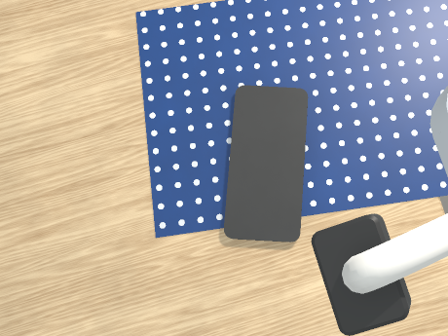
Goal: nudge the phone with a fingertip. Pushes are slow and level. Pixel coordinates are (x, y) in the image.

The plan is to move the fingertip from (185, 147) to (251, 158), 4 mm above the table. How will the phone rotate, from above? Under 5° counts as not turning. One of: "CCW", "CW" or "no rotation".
no rotation
